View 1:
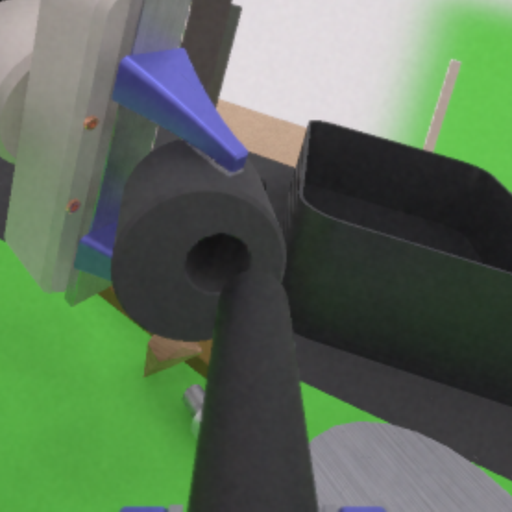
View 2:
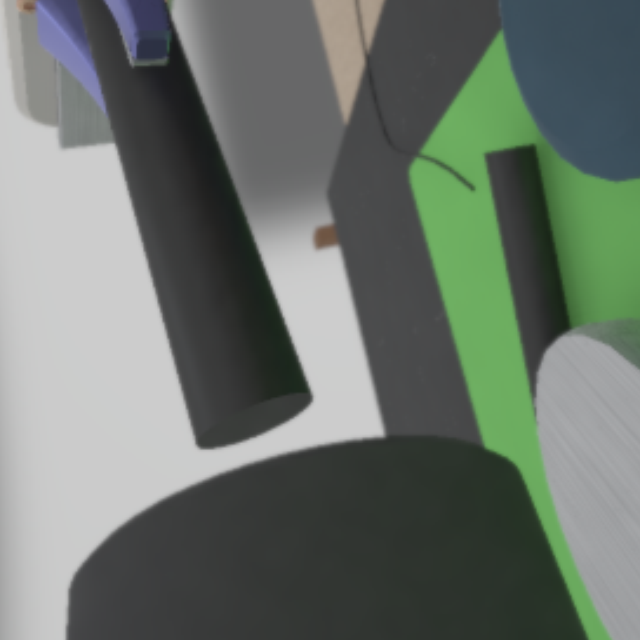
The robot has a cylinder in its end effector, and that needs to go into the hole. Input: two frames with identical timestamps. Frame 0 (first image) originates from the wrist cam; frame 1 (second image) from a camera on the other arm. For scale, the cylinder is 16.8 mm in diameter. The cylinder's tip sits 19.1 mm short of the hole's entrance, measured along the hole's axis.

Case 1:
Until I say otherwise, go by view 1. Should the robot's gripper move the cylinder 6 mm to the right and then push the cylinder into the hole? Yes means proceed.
No. That move goes the wrong way. Swing the cylinder's rear end 7° to the right and 14° further from the camera, pivoting on its leading end. Move the cylinder 6 mm to the left. Then slide it straight in.
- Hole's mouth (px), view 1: (218, 264)
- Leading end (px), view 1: (253, 305)
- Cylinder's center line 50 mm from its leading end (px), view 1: (252, 467)
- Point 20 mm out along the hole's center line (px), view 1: (226, 314)
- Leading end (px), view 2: (256, 421)
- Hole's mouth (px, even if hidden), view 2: (294, 554)
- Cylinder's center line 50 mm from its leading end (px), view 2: (167, 145)
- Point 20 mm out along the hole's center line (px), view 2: (269, 390)
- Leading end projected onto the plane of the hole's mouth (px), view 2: (277, 576)
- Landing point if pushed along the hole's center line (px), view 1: (241, 259)
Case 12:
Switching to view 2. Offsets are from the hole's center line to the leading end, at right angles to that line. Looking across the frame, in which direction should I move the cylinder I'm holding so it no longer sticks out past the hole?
To the right.
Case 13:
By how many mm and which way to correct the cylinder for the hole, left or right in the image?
2 mm right
